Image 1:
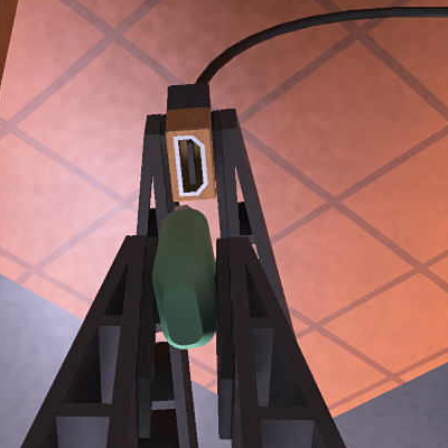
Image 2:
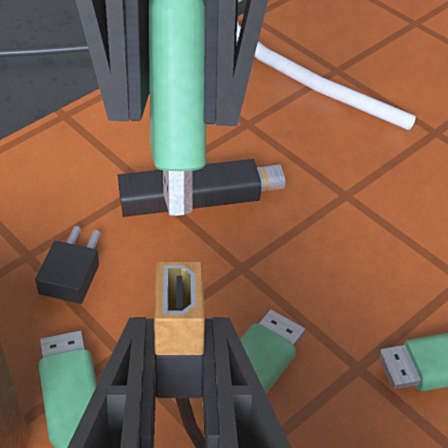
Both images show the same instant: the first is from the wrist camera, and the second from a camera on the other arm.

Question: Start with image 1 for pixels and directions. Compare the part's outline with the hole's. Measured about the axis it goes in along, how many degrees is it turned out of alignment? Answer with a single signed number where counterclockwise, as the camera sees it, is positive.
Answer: +5.7 degrees
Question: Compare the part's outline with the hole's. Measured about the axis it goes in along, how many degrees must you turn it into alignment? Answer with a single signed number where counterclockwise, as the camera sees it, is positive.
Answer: -5.7 degrees
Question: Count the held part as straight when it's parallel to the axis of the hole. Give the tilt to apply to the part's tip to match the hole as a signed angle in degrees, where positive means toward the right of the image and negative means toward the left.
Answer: -1.8°
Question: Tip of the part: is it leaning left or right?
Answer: Right.
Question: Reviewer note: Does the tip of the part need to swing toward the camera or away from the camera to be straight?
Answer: The tip needs to swing 16.6° toward the camera.
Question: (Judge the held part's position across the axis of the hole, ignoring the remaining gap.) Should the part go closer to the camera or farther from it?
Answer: Closer
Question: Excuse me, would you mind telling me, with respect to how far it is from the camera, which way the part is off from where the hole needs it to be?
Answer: Too far from the camera
